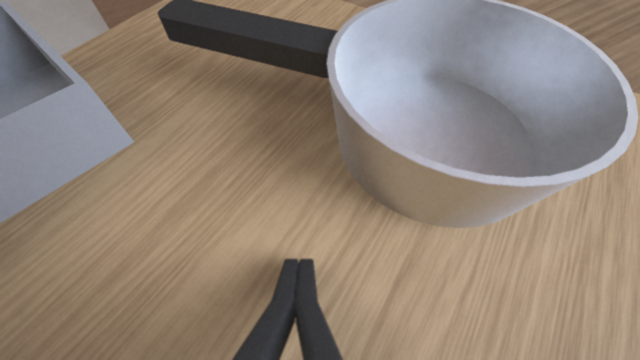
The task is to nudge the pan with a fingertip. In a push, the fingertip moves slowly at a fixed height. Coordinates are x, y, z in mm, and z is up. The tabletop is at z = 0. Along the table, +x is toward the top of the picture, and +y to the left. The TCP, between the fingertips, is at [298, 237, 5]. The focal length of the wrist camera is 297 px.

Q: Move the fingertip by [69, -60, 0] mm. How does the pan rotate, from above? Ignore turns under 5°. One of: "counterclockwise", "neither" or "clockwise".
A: neither
